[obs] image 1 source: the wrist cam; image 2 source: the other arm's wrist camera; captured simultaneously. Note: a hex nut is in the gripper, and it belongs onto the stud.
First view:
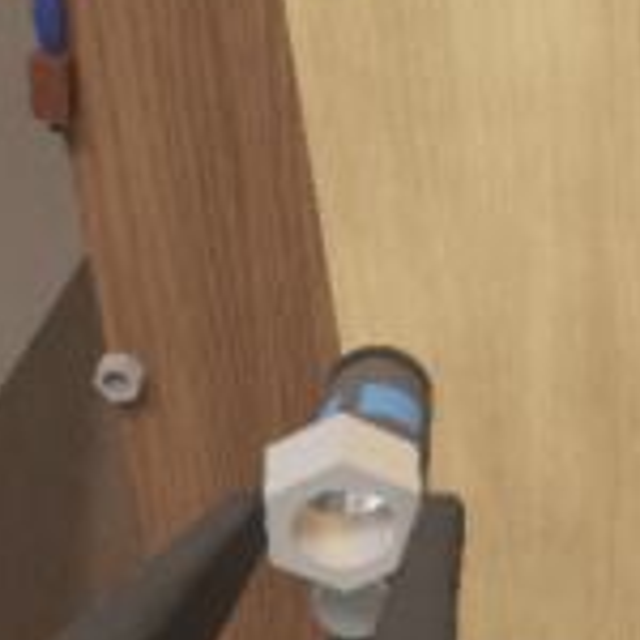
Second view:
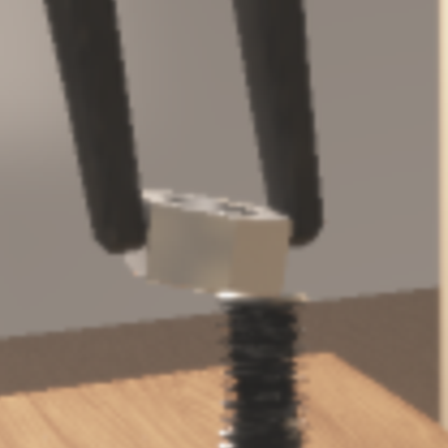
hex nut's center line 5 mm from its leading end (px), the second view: (207, 236)
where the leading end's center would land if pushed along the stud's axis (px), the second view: (203, 298)
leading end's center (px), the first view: (343, 478)
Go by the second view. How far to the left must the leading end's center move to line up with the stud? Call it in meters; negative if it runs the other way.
-0.0063
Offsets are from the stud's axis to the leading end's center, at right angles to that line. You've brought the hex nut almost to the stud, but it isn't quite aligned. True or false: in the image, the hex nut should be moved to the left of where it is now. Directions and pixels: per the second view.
False
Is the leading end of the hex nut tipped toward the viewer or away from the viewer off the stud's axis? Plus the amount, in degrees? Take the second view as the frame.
10 deg away
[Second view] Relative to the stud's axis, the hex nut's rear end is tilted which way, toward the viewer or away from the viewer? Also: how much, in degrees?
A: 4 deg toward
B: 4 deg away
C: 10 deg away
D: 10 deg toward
D
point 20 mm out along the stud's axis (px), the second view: (256, 94)
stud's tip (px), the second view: (261, 295)
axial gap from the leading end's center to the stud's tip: 0.0021 m
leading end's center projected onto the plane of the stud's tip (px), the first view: (344, 470)
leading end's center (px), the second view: (203, 280)
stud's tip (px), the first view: (352, 606)
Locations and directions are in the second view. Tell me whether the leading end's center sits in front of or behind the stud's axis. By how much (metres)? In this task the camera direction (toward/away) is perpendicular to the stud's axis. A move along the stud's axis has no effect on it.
0.0169 m behind
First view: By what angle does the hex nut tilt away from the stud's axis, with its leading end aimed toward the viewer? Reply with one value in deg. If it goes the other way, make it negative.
+12
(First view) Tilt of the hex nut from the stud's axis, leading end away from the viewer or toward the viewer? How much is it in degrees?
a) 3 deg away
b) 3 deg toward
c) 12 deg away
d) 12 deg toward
d
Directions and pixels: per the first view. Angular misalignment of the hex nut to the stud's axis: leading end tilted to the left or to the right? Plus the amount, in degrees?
6 deg left
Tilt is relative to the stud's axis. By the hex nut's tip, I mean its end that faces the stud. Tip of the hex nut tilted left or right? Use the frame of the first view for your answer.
Left
